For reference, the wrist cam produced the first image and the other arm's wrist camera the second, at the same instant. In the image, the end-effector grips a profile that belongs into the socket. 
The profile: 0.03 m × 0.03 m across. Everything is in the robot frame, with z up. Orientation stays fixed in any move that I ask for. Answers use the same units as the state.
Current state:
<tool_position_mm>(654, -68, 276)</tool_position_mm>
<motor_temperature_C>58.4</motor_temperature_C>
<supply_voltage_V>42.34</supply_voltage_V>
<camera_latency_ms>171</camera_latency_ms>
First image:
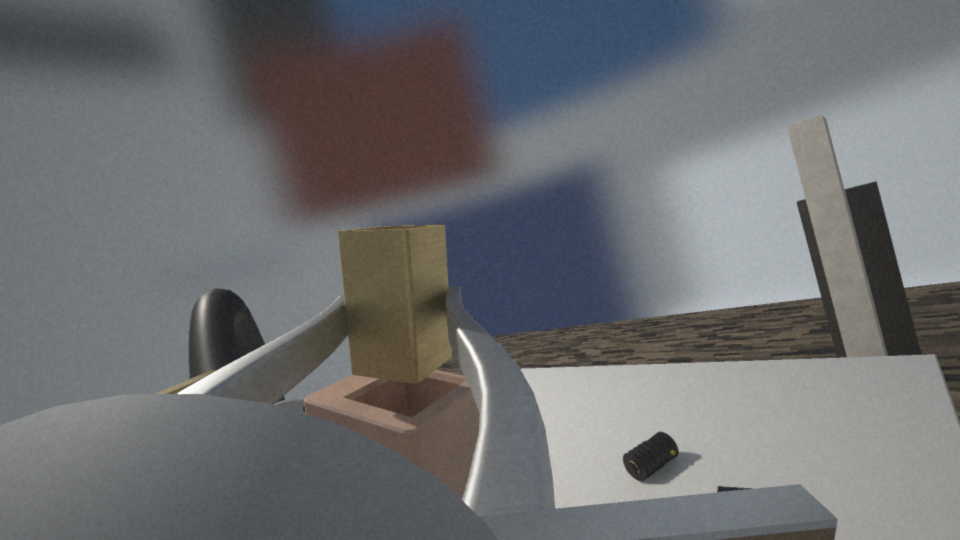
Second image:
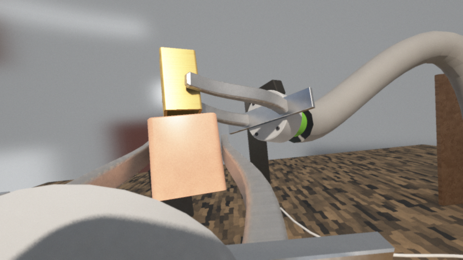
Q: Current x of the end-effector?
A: 654
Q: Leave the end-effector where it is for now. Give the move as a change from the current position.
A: (0, 0, 0)
